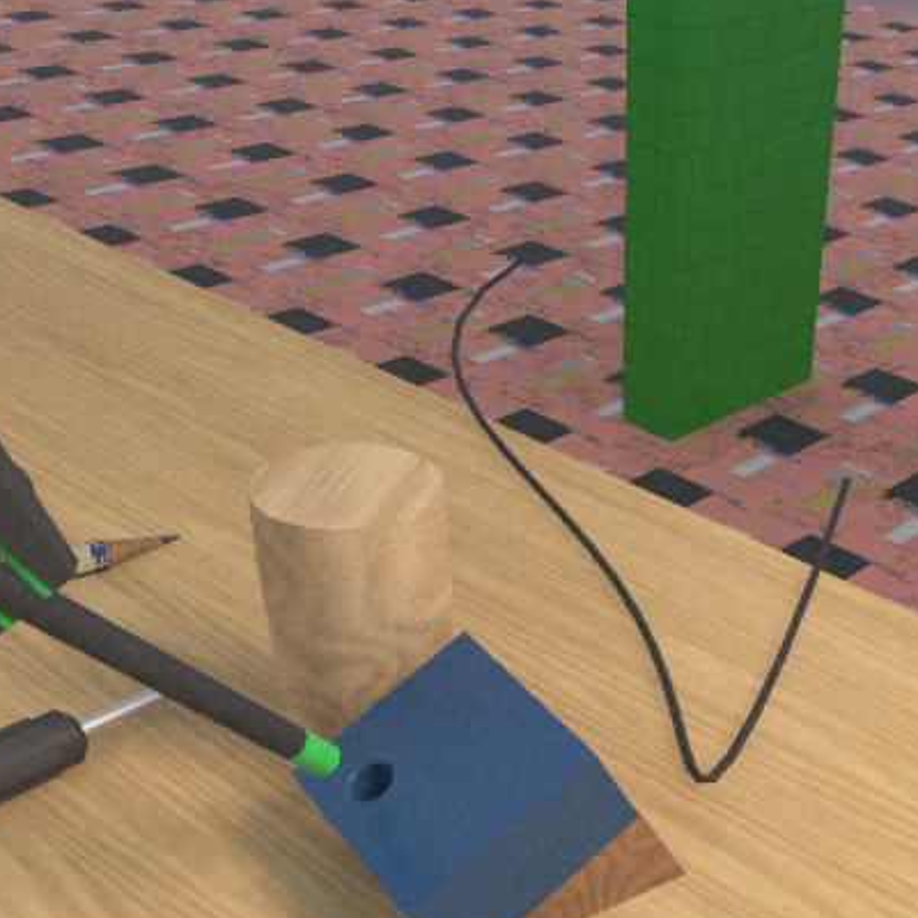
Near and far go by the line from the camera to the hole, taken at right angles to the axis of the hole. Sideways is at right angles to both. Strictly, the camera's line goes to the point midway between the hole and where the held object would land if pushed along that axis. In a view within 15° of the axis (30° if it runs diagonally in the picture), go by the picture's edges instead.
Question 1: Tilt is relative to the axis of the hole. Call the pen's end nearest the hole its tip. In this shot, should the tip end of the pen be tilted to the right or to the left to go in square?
It should be tilted to the left.

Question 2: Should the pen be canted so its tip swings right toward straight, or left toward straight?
Left

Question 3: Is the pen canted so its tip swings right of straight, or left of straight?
Right

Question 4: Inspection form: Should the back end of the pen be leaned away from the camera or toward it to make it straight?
The back end should be leaned 3° away from the camera.

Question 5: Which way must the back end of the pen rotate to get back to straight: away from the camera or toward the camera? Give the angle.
Away from the camera, 3°

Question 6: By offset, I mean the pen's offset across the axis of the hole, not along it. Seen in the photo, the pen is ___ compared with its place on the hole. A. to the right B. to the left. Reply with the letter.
B

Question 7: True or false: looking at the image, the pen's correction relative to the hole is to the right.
True

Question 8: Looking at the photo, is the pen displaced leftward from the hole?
Yes
